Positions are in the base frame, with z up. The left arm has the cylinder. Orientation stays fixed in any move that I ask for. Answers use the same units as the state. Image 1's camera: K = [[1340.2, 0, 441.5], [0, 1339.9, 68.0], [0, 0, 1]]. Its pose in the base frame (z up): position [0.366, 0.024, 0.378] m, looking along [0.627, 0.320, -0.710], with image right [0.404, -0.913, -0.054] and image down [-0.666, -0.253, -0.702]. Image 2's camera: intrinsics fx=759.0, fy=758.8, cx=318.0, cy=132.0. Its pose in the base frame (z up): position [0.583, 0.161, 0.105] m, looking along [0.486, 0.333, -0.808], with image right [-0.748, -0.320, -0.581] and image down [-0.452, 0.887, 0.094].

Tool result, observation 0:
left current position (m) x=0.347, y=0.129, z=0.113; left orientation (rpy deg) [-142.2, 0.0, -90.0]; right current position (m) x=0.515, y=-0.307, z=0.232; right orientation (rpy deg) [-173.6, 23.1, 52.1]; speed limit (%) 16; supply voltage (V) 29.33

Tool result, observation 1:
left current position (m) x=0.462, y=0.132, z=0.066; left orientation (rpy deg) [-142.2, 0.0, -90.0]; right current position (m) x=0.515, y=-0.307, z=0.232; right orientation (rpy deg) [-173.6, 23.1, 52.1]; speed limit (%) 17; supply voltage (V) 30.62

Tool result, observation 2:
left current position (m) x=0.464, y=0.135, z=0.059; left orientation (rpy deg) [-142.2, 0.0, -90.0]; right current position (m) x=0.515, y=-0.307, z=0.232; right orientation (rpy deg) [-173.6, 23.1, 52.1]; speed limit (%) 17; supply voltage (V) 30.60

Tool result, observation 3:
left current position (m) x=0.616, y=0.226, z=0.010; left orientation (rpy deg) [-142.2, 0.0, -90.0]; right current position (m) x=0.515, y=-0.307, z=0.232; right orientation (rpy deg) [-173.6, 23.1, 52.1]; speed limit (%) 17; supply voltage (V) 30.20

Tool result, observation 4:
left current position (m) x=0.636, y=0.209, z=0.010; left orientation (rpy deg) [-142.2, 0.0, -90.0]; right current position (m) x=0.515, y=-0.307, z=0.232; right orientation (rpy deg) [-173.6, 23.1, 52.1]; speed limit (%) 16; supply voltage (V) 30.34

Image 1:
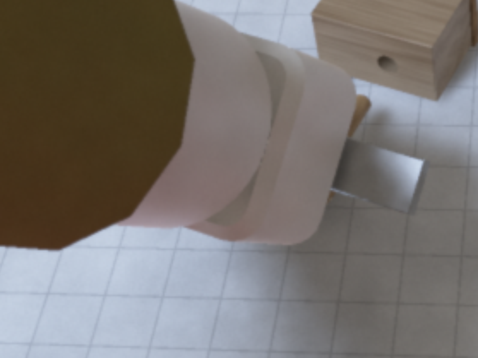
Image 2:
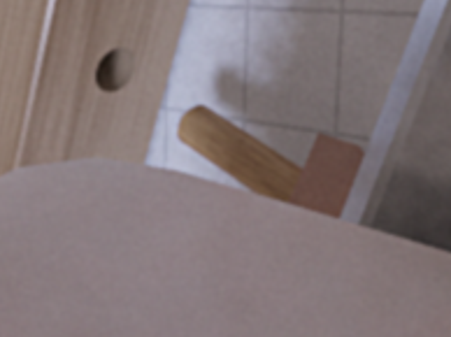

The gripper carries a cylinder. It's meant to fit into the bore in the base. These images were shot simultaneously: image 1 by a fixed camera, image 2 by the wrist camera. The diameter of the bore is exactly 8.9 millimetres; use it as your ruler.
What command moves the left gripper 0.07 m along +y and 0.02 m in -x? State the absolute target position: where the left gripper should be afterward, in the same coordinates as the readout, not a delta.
x=0.616, y=0.279, z=0.010
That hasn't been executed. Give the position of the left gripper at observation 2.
x=0.464, y=0.135, z=0.059
